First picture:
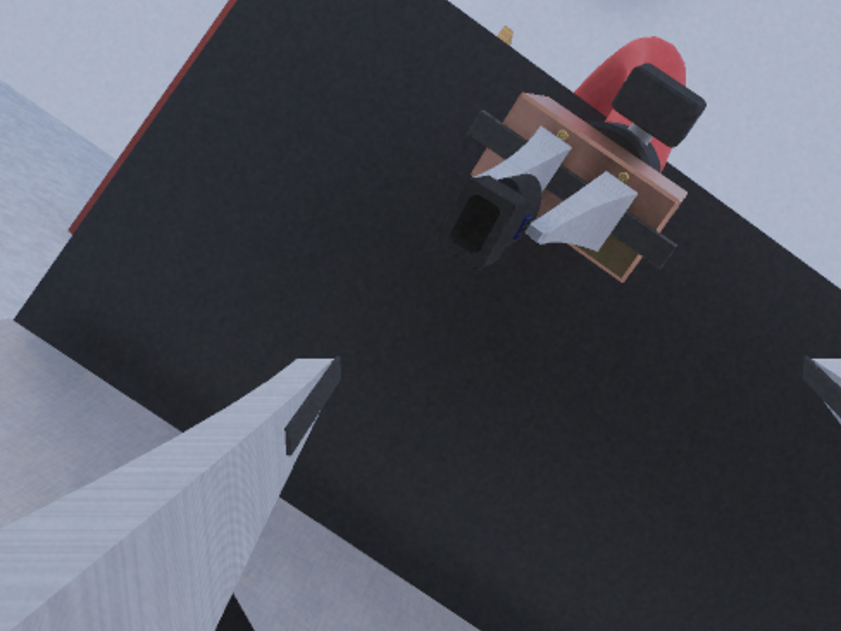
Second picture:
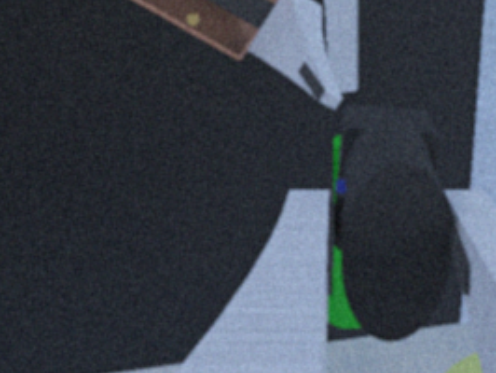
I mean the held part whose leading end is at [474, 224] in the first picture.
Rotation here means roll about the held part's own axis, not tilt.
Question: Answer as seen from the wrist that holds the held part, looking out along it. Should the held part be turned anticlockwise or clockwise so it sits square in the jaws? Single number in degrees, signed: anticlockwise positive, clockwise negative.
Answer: 4
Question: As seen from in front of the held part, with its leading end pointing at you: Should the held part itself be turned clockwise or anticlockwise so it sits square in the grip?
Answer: clockwise
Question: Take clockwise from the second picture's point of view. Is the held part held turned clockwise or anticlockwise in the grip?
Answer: clockwise
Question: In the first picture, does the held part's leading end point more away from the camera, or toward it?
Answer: toward
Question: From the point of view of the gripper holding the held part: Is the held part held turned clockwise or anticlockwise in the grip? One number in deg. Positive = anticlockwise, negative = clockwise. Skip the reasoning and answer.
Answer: -4
